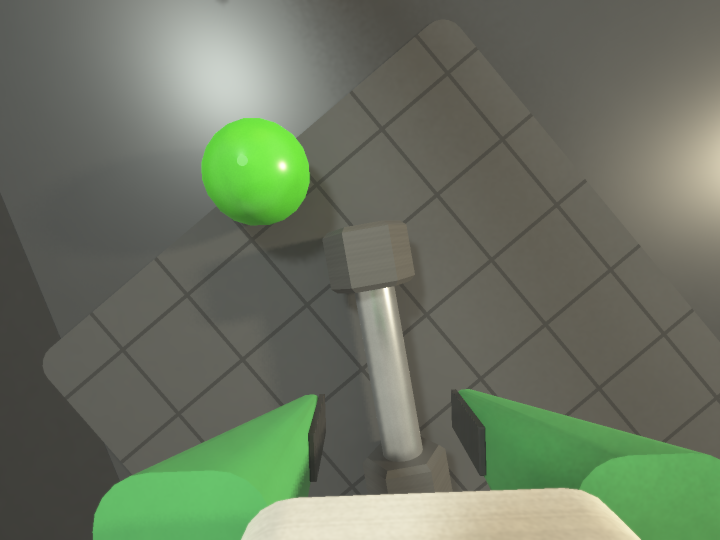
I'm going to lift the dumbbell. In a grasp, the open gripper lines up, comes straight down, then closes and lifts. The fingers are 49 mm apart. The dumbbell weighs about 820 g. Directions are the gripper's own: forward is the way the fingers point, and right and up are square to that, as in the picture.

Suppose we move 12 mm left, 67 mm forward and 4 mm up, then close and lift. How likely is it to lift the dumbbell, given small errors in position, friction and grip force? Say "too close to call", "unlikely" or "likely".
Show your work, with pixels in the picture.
Open fingertips: [313, 359] and [401, 356]
Their height above the table: 38 mm
Way in: clear.
Between the pads: nothing. They close 4 mm short of it.
Answer: unlikely
